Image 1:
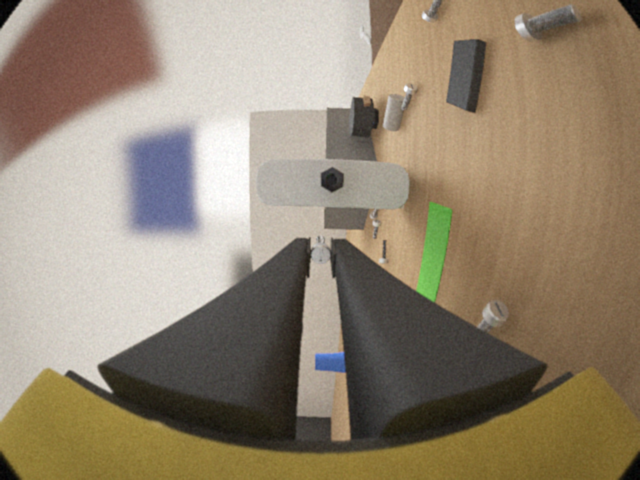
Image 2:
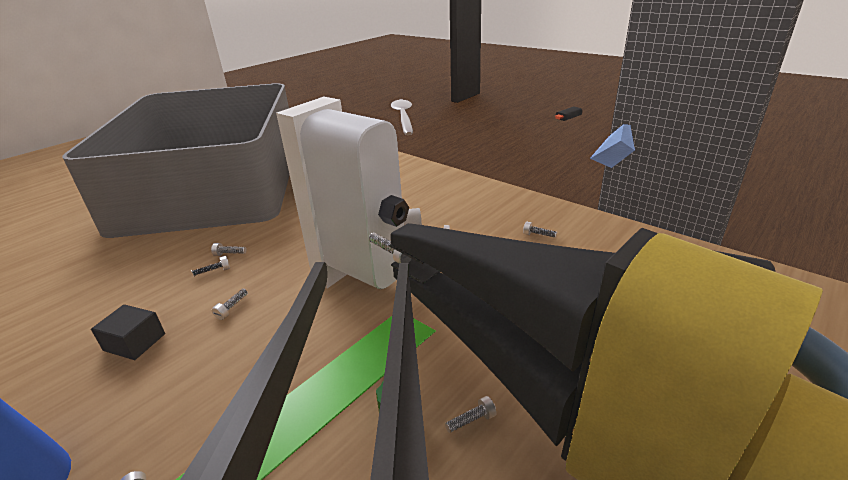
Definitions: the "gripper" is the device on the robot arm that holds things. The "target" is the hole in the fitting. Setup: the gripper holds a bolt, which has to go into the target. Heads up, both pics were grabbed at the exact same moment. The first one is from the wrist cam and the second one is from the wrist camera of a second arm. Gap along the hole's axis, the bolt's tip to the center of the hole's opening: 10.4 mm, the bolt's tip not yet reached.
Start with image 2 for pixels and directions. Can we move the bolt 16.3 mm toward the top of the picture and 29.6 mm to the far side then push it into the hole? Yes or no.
No. Tilt the bolt's rear end 5° toward the top of the picture and 4° to the far side, pivoting on its leading end. Then make that move, and guide it straight in.
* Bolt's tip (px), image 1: (320, 239)
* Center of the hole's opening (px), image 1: (332, 179)
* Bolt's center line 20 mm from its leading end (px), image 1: (320, 252)
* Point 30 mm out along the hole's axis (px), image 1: (334, 177)
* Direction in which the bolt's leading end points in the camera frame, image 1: [-0.01, -0.32, 0.95]
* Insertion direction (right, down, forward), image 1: [0.02, -0.22, 0.98]
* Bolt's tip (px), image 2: (372, 237)
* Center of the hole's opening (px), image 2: (400, 213)
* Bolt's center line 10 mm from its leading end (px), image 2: (386, 244)
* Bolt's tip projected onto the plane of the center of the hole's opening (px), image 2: (356, 231)
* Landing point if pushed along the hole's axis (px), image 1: (320, 235)
